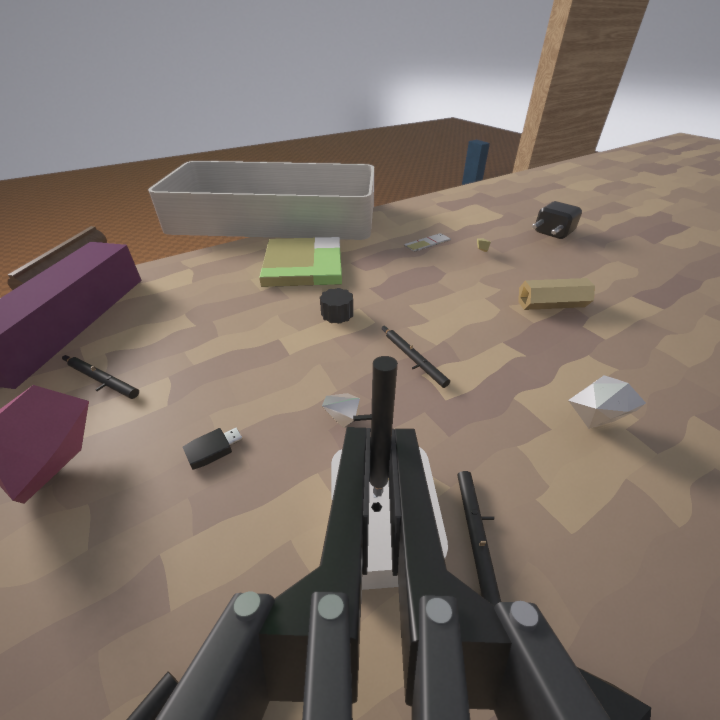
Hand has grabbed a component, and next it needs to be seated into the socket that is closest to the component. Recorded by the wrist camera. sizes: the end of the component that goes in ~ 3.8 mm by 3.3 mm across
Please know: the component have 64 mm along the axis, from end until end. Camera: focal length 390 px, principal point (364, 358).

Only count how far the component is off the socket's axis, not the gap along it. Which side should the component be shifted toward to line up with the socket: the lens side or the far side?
the far side
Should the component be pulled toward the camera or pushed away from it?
pushed
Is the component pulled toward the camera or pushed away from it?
pulled
